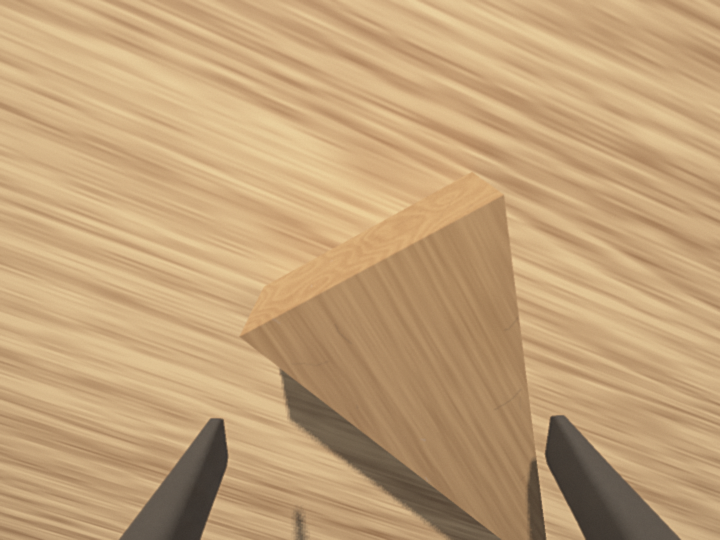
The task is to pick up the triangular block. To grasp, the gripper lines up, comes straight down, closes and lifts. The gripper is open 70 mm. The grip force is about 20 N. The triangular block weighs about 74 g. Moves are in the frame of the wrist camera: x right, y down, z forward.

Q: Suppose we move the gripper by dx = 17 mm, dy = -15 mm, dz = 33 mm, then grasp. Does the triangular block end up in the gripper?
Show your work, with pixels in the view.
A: Open fingertips: [315, 346] and [561, 344]
Their height above the table: 13 mm
Way in: a finger hits the triangular block at [309, 389].
Answer: No.

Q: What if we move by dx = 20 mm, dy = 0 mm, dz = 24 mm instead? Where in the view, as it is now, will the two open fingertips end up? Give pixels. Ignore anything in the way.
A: [323, 407] and [586, 405]

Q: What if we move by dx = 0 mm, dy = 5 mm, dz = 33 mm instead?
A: [257, 417] and [503, 415]

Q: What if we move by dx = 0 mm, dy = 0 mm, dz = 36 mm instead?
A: [259, 396] and [500, 394]
